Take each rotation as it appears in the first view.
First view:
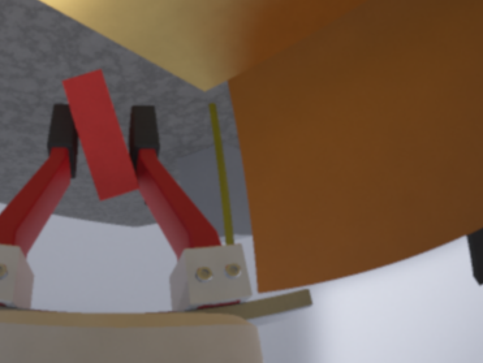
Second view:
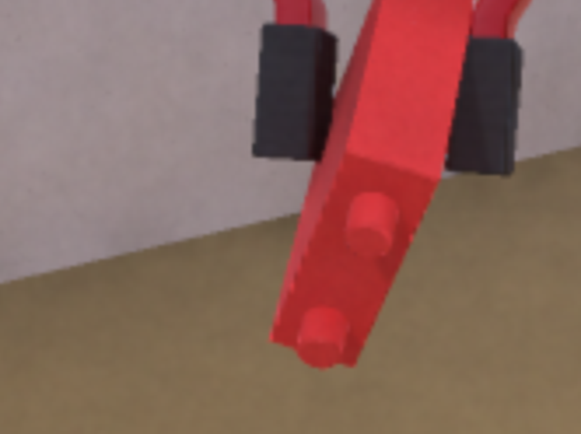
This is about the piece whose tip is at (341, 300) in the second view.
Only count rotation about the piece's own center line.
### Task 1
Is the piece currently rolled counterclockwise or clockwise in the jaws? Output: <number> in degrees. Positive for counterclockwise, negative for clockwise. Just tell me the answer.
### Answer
19
